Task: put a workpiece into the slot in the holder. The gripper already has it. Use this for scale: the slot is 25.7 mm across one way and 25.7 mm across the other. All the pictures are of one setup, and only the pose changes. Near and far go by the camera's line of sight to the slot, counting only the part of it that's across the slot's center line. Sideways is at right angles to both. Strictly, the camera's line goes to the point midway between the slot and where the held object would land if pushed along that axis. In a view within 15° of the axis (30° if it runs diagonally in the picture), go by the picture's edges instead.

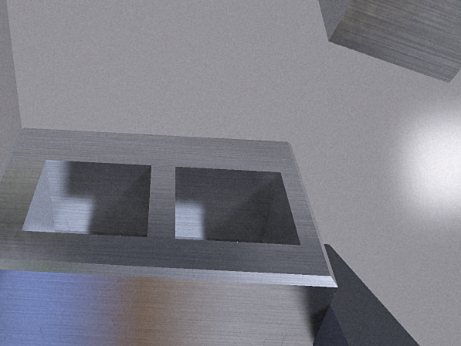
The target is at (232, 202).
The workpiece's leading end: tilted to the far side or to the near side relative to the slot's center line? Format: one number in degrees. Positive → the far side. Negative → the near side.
2
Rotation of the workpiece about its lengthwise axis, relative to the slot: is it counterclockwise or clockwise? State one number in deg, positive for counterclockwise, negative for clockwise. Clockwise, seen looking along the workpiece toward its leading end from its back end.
-4
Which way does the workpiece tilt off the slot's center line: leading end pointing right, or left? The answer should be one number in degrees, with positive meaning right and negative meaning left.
-15

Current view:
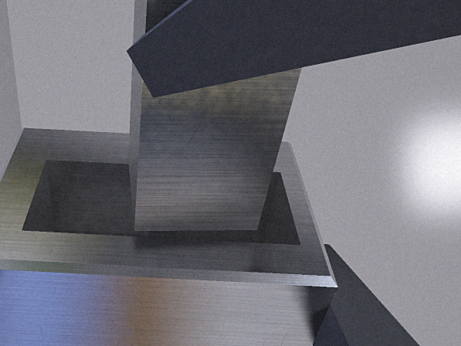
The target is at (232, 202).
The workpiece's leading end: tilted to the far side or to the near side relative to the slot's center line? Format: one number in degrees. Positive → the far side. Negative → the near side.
-1
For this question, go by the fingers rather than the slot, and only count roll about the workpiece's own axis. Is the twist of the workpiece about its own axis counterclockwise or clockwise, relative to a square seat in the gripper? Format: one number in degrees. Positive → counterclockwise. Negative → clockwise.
25
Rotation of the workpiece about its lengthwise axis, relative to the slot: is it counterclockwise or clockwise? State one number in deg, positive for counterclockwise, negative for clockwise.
7
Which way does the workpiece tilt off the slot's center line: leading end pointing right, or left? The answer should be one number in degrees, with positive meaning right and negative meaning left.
-1

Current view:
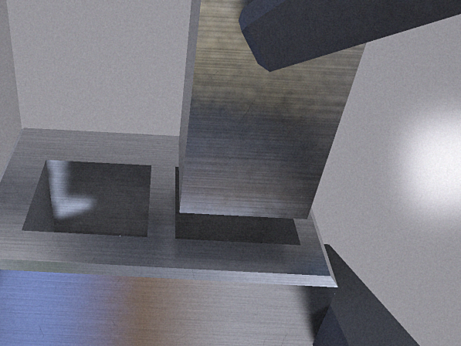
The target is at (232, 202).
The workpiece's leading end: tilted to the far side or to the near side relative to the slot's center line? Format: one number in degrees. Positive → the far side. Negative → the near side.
0
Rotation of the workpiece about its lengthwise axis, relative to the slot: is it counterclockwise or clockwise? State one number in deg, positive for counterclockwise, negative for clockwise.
0
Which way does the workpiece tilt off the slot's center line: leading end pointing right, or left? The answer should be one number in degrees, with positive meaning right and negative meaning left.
0

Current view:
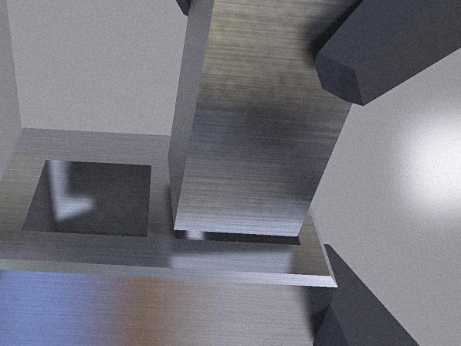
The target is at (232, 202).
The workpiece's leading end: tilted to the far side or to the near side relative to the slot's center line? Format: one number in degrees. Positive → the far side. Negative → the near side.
0
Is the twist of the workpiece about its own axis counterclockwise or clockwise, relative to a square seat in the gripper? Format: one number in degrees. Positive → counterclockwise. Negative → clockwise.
-29
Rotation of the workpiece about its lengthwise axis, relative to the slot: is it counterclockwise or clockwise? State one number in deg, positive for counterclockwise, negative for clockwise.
3
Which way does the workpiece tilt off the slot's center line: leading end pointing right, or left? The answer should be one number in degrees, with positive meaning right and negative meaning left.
-3

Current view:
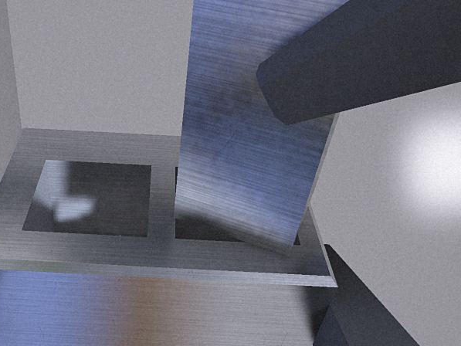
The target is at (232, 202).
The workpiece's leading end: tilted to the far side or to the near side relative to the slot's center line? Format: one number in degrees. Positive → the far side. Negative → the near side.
0
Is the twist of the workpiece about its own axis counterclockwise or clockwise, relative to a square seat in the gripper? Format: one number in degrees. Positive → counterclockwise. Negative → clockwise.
-24
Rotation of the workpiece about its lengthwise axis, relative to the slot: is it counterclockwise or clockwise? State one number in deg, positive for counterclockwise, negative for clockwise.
-24
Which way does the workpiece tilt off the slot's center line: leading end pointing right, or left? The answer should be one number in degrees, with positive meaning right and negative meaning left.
0

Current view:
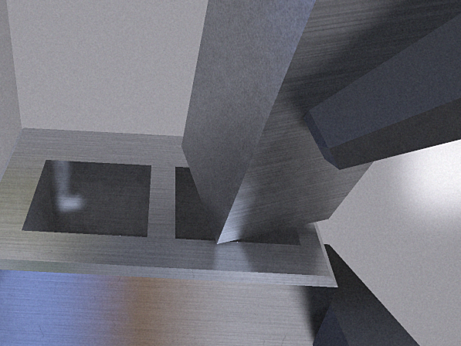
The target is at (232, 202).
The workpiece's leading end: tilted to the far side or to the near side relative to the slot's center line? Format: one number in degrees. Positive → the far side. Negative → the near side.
19
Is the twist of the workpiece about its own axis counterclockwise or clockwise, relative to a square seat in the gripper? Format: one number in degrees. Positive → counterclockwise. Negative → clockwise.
0
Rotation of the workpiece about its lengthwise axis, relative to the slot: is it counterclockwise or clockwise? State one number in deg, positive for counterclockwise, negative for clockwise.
18
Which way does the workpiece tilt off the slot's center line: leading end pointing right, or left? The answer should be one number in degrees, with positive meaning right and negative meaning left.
-6
